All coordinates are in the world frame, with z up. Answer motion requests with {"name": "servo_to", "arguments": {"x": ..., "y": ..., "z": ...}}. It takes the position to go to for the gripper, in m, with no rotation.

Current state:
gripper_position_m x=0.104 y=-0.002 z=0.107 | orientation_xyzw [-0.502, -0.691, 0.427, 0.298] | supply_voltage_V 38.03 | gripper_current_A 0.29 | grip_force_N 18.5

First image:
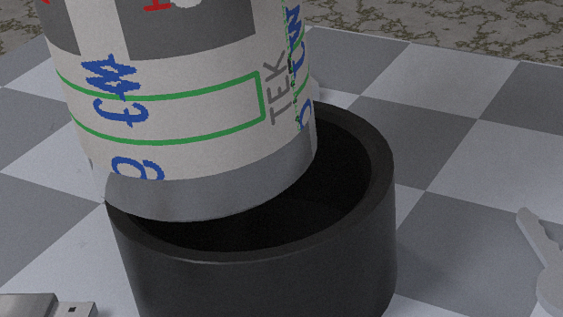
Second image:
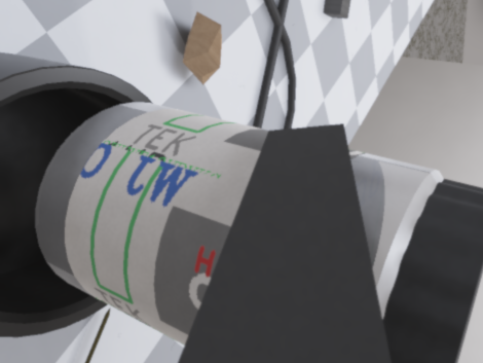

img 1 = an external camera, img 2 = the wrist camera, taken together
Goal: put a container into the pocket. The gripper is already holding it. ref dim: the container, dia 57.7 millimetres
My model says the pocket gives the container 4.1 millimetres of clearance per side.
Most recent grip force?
18.5 N

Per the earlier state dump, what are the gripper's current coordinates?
x=0.104 y=-0.002 z=0.107

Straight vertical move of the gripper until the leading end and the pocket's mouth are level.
{"name": "servo_to", "arguments": {"x": 0.104, "y": -0.002, "z": 0.099}}
